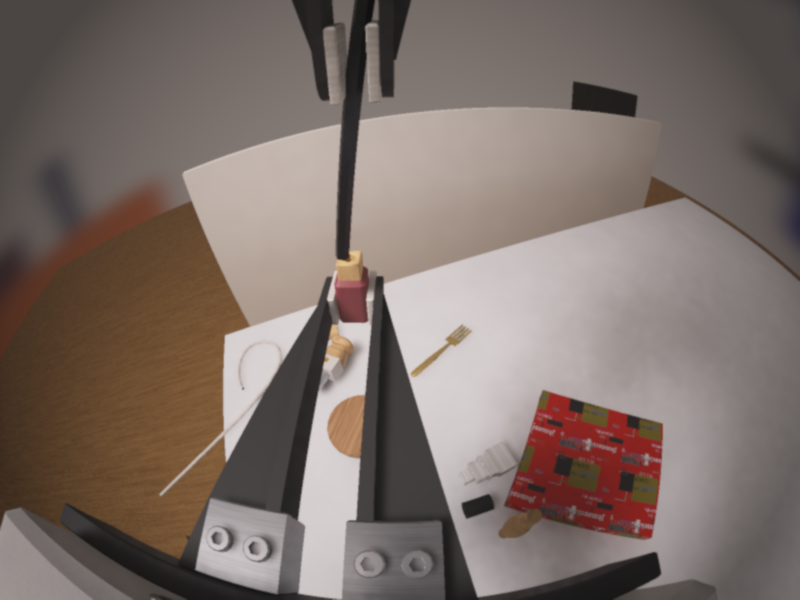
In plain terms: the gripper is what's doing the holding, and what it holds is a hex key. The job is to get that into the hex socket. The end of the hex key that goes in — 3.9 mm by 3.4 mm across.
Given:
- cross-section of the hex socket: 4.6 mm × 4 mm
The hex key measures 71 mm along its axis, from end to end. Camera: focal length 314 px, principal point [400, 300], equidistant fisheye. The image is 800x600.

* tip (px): [342, 257]
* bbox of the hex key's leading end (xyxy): [335, 252, 348, 261]
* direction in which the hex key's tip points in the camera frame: [-0.15, 0.68, 0.72]
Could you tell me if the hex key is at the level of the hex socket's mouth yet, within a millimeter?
no
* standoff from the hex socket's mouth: 4.8 mm
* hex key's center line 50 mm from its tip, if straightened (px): [324, 63]
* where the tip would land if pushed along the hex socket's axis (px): [344, 271]
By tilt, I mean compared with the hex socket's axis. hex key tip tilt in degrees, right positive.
-7
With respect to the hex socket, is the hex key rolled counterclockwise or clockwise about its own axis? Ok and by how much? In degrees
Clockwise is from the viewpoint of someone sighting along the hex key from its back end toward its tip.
Can't tell exactly from this view: somewhere between 3 degrees clockwise and 30 degrees counterclockwise. A closer look or another angle would help.
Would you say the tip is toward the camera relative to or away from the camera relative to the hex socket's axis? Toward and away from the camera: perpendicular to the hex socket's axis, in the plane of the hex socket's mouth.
toward
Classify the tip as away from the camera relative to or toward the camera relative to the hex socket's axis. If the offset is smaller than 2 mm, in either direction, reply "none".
toward
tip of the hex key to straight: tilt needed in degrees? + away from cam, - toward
-7°
